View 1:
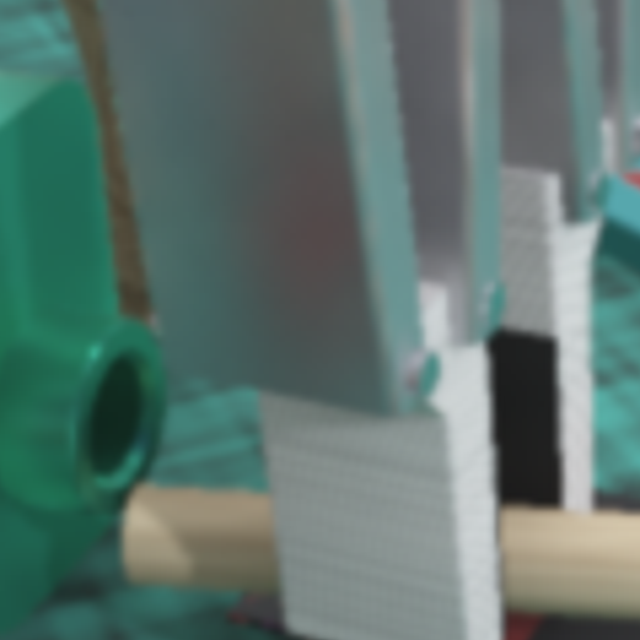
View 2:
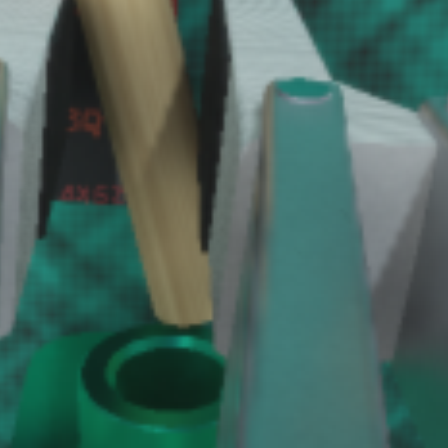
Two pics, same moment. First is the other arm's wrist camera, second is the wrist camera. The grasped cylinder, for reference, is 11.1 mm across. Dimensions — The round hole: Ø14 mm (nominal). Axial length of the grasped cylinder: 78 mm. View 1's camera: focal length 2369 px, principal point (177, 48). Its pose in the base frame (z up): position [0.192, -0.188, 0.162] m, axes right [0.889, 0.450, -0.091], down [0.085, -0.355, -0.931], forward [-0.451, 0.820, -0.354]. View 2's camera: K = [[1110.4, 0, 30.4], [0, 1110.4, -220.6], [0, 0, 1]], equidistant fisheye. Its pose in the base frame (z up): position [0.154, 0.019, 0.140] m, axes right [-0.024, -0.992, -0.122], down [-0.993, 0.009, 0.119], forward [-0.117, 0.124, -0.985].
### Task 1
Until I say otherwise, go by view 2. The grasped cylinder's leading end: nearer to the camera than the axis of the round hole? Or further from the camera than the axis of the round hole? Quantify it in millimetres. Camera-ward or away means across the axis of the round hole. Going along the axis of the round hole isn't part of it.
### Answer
further, 13.4 mm

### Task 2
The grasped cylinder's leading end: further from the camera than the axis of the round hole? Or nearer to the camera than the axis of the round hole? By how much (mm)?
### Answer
further, 13.4 mm

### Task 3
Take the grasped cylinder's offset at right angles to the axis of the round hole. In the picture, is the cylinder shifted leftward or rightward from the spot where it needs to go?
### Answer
It's shifted rightward.

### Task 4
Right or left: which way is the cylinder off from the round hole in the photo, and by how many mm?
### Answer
Right, 2.6 mm

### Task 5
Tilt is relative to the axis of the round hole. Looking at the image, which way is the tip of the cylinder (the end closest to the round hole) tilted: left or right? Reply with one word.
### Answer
right

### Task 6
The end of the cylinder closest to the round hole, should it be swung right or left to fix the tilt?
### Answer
It should be swung left.
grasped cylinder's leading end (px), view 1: (137, 535)
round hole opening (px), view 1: (122, 418)
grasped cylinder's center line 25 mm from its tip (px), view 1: (350, 548)
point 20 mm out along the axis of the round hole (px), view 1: (280, 446)
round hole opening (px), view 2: (171, 371)
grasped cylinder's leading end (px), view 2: (195, 301)
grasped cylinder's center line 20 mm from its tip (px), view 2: (165, 173)
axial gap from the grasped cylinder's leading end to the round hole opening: 2.0 mm
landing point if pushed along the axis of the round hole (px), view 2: (194, 313)
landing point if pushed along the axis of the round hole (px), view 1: (122, 531)

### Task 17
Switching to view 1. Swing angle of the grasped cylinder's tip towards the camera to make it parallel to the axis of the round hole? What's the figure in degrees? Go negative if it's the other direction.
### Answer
-10.6

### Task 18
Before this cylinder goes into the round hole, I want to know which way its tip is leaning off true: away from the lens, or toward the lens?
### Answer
Toward the lens
